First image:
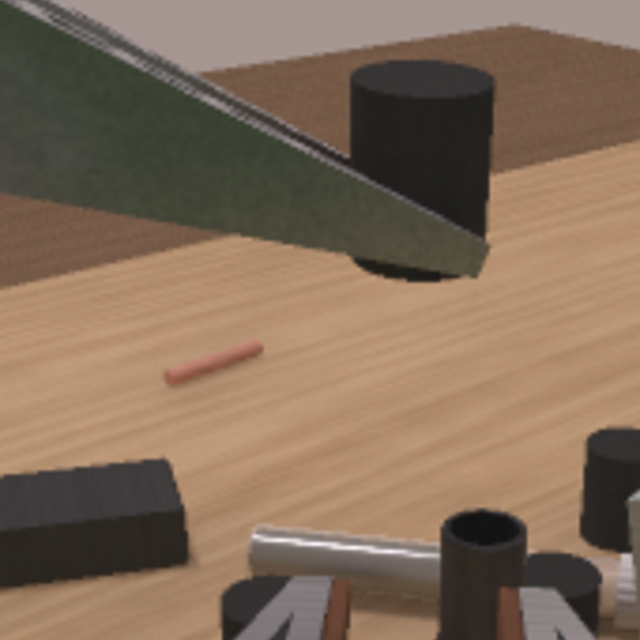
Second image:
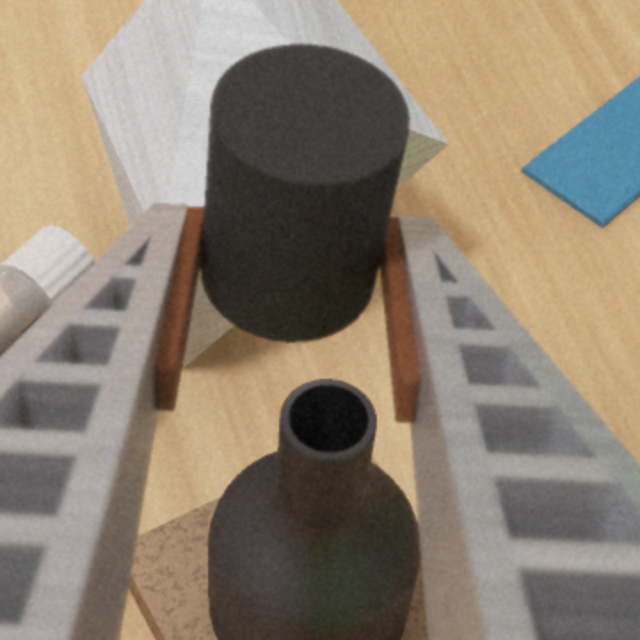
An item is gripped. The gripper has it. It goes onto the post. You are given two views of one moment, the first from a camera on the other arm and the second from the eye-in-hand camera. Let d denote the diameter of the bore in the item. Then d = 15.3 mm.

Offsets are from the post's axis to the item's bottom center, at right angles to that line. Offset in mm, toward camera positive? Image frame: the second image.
9 mm
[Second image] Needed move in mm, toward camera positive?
-9 mm
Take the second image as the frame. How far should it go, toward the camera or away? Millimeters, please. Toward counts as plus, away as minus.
-9 mm
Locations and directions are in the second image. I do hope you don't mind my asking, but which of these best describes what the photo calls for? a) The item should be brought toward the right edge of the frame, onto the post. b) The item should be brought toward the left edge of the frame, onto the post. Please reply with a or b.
a
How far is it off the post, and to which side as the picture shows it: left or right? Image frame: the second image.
7 mm to the left
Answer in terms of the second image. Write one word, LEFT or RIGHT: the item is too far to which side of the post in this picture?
LEFT
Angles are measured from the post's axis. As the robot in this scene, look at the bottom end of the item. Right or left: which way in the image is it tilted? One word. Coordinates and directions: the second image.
left
